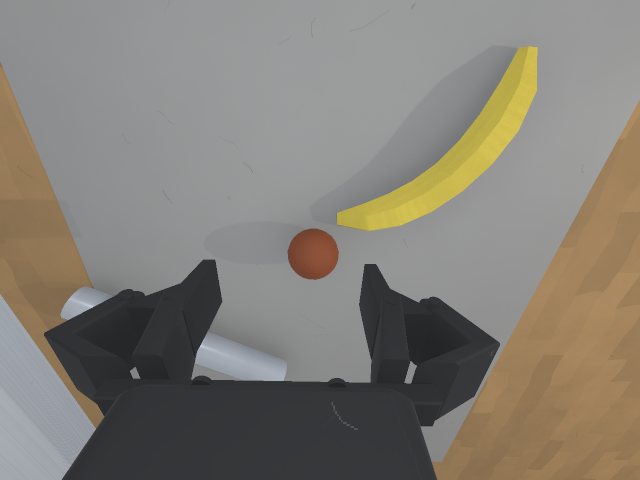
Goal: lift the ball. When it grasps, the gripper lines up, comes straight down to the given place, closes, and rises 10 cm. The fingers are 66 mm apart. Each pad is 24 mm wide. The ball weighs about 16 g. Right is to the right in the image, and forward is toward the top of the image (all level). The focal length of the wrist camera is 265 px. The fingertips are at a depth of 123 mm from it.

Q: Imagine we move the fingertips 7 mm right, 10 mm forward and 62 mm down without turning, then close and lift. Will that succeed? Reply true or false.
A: false
